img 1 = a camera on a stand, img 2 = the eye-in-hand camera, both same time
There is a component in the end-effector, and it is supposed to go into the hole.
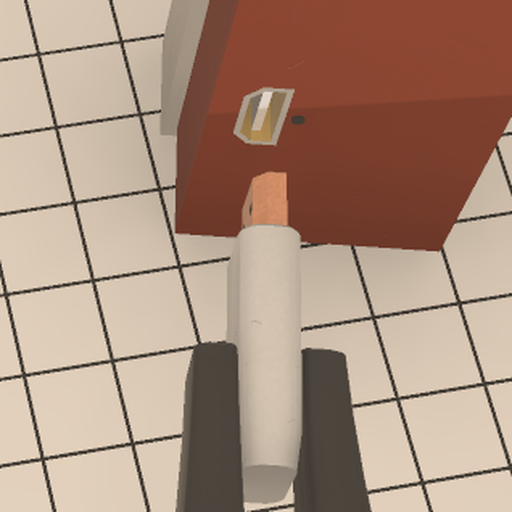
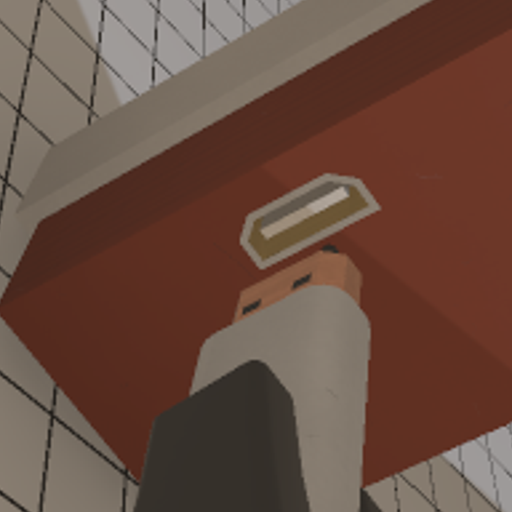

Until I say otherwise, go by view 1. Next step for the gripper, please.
It's lined up and straight, so push it straight in.
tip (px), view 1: (262, 194)
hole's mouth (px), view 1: (261, 116)
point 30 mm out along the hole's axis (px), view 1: (260, 301)
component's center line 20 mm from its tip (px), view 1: (263, 319)
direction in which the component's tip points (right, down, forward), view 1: [0.06, -0.91, 0.41]
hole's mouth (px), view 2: (303, 217)
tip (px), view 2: (293, 285)
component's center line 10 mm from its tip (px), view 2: (283, 346)
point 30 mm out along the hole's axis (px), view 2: (273, 394)
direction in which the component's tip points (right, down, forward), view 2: [0.13, -0.36, 0.92]
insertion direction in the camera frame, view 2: [0.13, -0.36, 0.92]
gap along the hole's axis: 1.3 cm
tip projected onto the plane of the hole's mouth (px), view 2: (304, 218)
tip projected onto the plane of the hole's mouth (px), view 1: (263, 116)

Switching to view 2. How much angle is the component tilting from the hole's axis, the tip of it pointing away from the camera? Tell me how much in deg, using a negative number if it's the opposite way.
0

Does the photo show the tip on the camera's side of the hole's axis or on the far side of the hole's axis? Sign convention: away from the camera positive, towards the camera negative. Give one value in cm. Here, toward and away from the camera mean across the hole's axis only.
0.0
